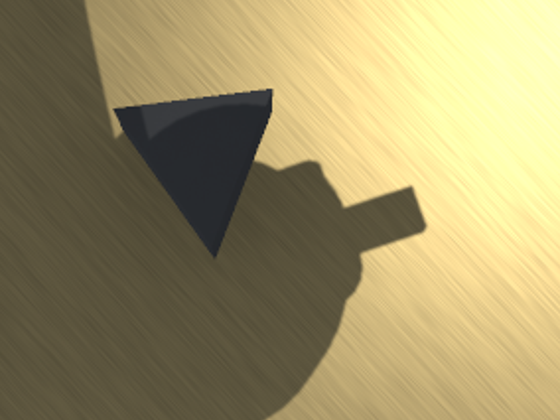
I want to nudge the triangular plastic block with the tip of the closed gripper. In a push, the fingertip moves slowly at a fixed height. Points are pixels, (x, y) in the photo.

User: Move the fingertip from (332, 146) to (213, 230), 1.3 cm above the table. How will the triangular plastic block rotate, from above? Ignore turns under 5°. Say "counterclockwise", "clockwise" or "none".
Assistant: clockwise
